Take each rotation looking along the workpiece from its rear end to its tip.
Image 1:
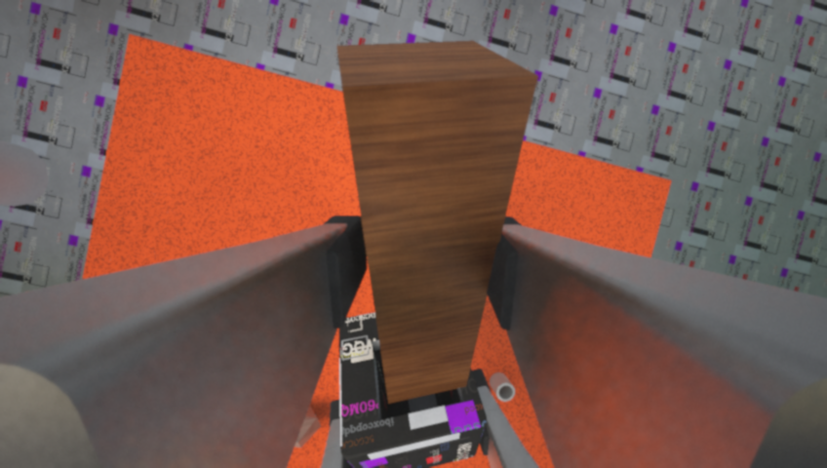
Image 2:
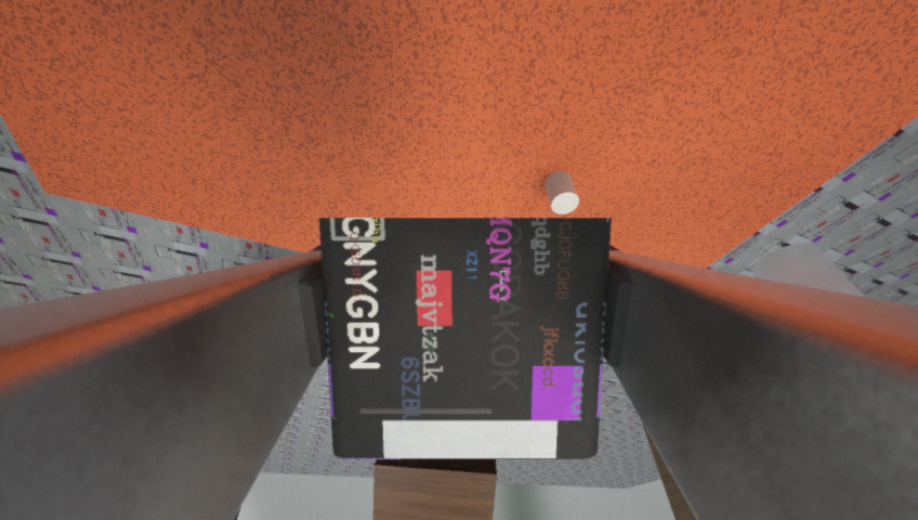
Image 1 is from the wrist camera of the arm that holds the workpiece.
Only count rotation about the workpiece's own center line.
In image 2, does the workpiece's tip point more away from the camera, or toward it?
Toward
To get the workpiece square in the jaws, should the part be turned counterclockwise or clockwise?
Clockwise
